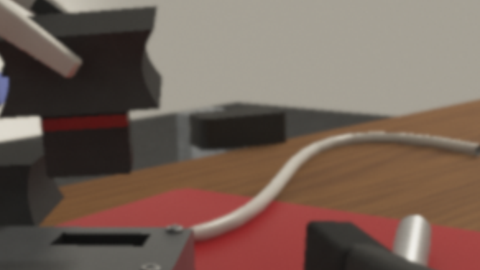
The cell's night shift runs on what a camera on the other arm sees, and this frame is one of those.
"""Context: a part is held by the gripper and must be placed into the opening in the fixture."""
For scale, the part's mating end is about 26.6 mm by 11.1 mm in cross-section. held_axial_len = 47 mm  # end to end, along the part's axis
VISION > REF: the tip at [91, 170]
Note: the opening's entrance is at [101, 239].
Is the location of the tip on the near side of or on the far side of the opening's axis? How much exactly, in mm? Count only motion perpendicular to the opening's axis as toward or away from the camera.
Near side, 1.1 mm
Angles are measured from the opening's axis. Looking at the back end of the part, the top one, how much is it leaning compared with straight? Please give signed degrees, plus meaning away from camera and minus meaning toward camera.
-9.1°
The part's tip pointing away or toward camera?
away
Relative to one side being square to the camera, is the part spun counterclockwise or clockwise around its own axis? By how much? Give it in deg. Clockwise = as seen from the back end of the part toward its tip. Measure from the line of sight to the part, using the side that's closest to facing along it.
Clockwise, 7.6 degrees
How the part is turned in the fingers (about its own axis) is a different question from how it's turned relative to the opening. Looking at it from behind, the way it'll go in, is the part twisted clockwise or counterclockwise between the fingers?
counterclockwise
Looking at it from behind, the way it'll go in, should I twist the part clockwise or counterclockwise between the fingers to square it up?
clockwise
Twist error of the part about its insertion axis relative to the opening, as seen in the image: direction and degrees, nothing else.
counterclockwise 8.2°
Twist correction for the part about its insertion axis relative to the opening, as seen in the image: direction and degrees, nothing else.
clockwise 8.2°
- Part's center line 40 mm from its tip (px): [78, 46]
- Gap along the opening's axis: 23.0 mm
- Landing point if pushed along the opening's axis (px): [95, 240]
